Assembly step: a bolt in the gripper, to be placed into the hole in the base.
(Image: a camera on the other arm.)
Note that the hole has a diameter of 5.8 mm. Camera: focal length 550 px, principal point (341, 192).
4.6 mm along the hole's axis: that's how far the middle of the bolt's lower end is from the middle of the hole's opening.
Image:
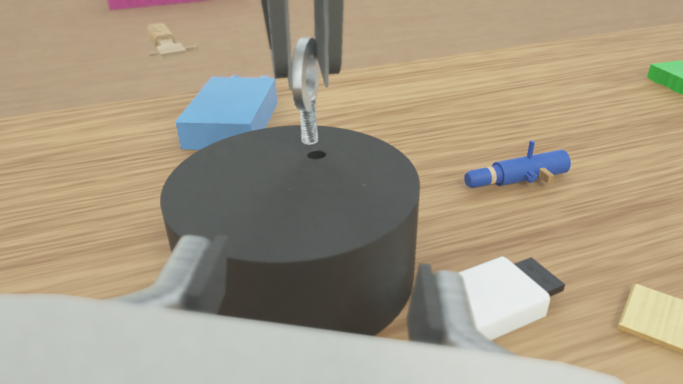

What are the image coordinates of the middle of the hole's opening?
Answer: (316, 154)
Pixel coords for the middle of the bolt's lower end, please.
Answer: (309, 141)
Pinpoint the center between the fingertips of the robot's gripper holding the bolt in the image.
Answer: (304, 69)
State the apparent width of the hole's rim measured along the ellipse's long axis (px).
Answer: 18 px
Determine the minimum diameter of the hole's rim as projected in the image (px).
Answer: 9 px
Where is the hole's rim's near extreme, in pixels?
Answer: (316, 158)
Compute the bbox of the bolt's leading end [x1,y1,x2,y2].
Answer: [302, 137, 317, 144]
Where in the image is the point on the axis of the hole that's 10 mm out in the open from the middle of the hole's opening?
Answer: (314, 125)
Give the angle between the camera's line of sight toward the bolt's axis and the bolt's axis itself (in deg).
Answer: 63°
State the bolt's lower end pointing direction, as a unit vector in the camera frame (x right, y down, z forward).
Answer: [0.02, 0.84, 0.54]
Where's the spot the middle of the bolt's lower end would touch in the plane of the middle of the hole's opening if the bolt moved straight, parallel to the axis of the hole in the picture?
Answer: (310, 154)
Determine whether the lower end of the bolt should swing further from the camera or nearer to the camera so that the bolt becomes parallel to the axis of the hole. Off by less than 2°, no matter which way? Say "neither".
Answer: neither
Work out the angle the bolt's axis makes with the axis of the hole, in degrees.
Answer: 0°
